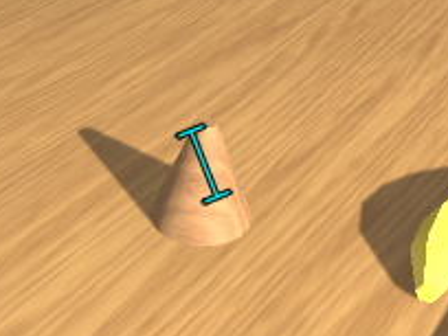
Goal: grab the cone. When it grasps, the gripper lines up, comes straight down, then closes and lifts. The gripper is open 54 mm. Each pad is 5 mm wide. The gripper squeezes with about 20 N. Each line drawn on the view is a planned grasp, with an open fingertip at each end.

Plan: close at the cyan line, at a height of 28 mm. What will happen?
It's held firmly, and lifts cleanly.
